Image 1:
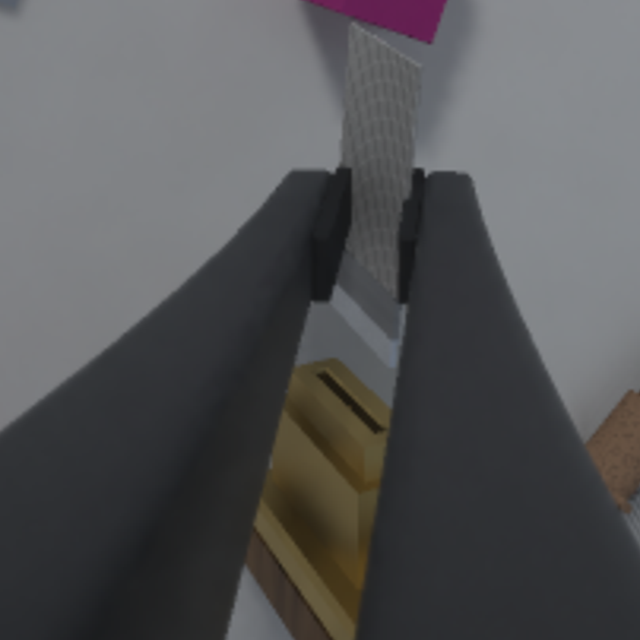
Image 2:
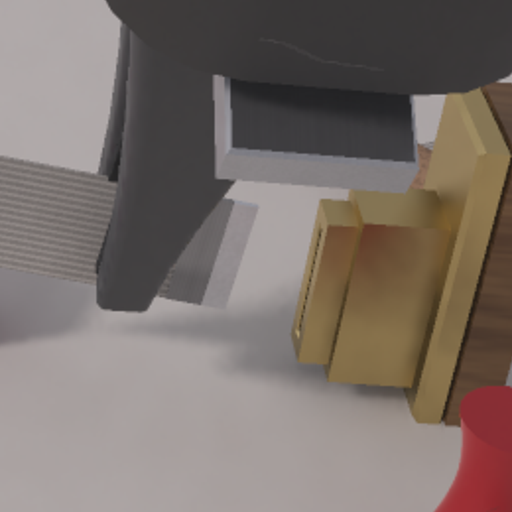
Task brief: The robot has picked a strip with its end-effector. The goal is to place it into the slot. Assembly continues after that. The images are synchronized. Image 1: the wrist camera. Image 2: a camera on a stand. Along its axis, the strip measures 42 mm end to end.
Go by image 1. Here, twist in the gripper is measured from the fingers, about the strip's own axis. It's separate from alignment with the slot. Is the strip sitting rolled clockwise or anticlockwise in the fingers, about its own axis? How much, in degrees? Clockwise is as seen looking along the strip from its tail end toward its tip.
anticlockwise, 31 deg
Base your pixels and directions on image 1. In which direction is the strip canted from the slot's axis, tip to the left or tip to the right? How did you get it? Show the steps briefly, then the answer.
Tip at (360, 332)
30 mm back along its center line: (377, 129)
If it were straight, that would be at (360, 123)
The difference has a component of 16.5 px to the right
At about 7.49 px/mm, that's 16.5 / 7.49 = 2.2 mm
Its tail end leans asin(2.2 / 30) = 4° that way, so its tip points to the left
Answer: left
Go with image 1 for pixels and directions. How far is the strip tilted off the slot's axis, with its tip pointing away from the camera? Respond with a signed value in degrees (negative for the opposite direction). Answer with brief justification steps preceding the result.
If it were straight, the strip would be seen about 66° from end-on
It's seen about 61° from end-on
Its tail end leans 66 - 61 = 5° nearer to the camera, so its tip points further from the camera
Answer: 5
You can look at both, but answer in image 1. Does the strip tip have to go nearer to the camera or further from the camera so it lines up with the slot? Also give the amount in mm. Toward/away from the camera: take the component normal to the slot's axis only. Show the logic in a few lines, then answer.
Image 1: tip at (360, 332), slot at (349, 399)
Image 2: tip at (241, 257), slot at (308, 281)
Let g be the gap along the axis, d the offset away from image 1's camera, and s the offset to the right in image 1
s ≈ 1.6 mm
In image 1 it looks 8.9 mm out along the axis: 0.89 g + 0.46 d = 8.9
In image 2 it looks -2.9 mm across the axis (down is positive): 0.53 d - 0.85 s = -2.9
Solving: g = 11.5 mm, d = -2.9 mm
Answer: further, 2.9 mm
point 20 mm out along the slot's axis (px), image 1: (349, 266)
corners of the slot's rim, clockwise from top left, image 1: (315, 371), (326, 369), (387, 429), (375, 432)
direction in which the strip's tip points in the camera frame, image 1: [-0.09, 0.96, 0.26]
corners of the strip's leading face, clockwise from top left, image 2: (258, 204), (258, 207), (225, 309), (224, 306)
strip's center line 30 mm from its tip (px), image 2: (58, 223)
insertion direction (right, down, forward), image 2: [0.99, 0.08, 0.12]
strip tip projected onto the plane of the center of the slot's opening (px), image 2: (312, 263)
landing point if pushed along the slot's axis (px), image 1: (360, 409)
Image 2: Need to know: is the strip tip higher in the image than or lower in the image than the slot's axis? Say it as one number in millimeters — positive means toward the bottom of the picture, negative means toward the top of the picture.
-2.9
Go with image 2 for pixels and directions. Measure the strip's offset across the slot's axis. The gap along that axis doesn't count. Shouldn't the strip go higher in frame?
No
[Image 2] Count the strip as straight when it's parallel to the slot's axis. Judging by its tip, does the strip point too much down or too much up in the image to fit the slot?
down
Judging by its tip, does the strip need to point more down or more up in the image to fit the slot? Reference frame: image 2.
up
